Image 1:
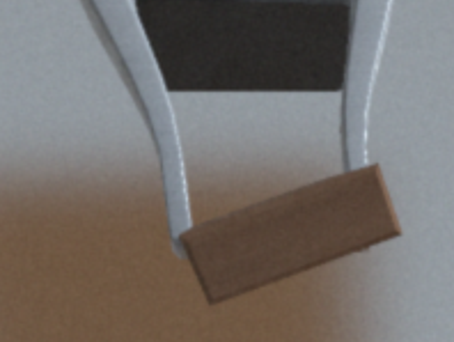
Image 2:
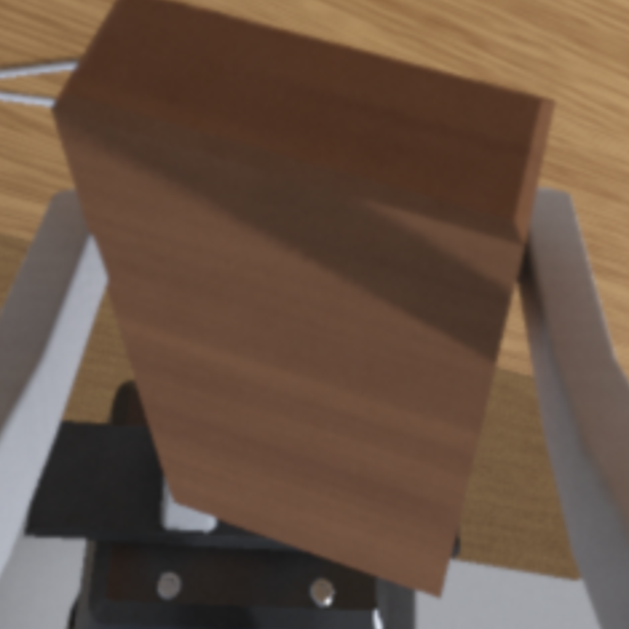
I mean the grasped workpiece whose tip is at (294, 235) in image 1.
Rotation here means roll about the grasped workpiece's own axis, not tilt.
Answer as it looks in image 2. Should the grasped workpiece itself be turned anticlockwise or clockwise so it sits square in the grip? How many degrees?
Anticlockwise, 17°
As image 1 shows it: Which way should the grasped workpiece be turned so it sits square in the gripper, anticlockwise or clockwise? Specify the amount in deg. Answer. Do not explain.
Clockwise, 17°
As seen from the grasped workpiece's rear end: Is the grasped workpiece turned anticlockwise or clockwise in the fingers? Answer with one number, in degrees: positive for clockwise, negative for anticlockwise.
17
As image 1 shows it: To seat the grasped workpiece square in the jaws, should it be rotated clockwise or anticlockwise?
Clockwise
